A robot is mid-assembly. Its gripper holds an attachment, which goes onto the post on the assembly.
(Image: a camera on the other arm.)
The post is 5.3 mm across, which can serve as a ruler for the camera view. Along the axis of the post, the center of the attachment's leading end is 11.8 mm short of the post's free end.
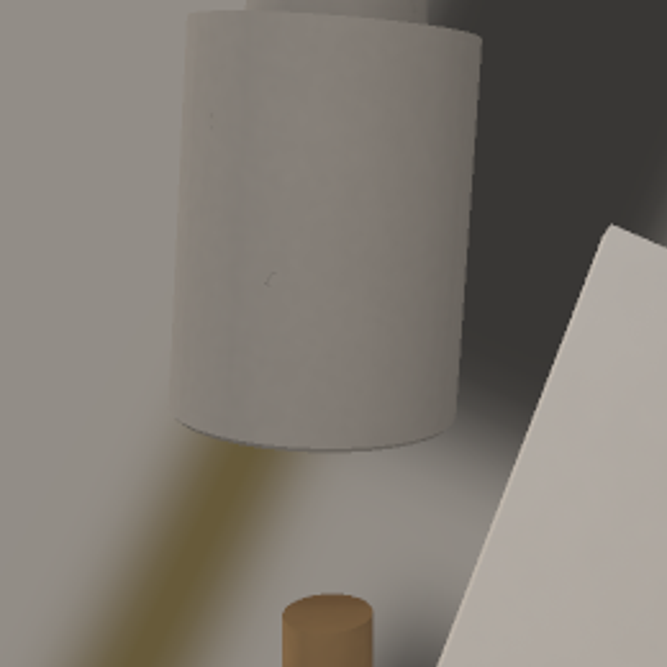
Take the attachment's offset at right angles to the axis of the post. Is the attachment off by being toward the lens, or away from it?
Away from the lens, 1 mm.
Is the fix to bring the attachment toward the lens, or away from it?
Toward the lens, 1 mm.
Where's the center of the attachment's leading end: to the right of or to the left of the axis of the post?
left
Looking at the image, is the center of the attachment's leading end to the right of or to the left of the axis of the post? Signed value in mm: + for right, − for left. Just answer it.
-1
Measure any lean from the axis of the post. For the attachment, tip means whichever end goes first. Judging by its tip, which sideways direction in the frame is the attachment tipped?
Left
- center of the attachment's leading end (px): (314, 411)
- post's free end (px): (327, 612)
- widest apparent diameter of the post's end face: 90 px
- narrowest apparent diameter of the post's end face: 39 px
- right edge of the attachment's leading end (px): (453, 416)
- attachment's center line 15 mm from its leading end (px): (328, 155)
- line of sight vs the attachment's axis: 75.1°
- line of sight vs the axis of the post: 65.8°
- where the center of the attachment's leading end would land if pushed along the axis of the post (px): (315, 605)
